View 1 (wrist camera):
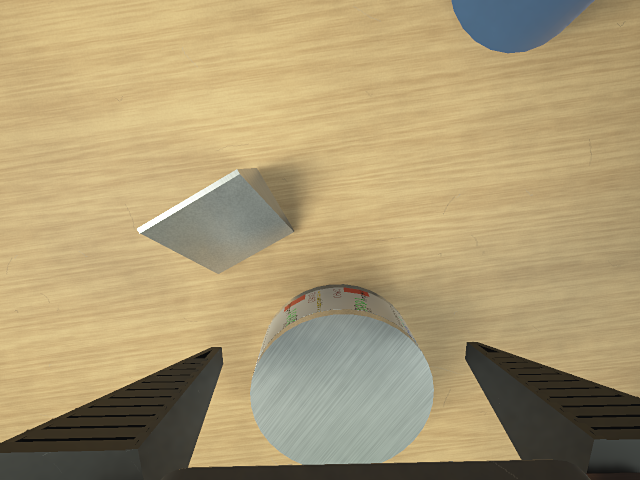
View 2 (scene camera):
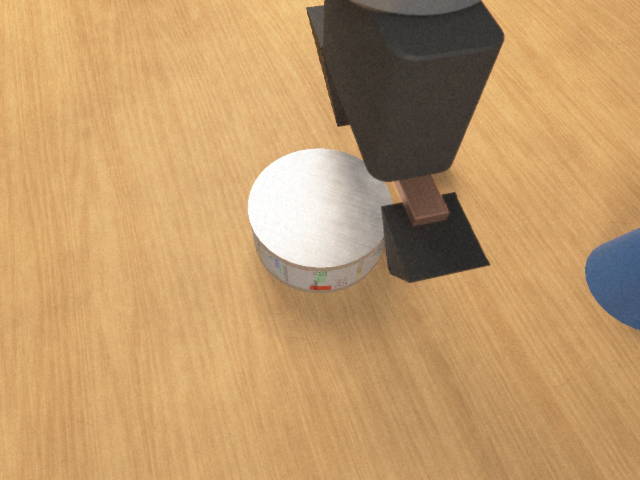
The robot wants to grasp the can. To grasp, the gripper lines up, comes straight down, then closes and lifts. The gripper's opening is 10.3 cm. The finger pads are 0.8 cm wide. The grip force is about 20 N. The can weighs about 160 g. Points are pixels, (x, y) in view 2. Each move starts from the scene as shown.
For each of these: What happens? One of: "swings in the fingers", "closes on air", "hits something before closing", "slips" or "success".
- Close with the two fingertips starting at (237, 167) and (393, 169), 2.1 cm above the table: slips
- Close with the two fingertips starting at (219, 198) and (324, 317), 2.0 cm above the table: slips
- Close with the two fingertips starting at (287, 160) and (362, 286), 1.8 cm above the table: success
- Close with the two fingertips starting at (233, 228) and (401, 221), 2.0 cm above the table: success
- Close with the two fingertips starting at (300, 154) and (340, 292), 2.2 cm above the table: success
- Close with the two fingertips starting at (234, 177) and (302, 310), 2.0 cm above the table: slips
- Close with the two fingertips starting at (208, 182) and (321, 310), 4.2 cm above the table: closes on air
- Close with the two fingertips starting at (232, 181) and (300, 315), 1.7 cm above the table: slips
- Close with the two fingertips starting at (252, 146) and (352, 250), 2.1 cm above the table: hits something before closing
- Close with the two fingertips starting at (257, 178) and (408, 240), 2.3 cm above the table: success
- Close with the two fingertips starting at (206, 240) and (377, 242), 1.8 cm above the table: hits something before closing
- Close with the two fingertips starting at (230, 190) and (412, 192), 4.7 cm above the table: closes on air
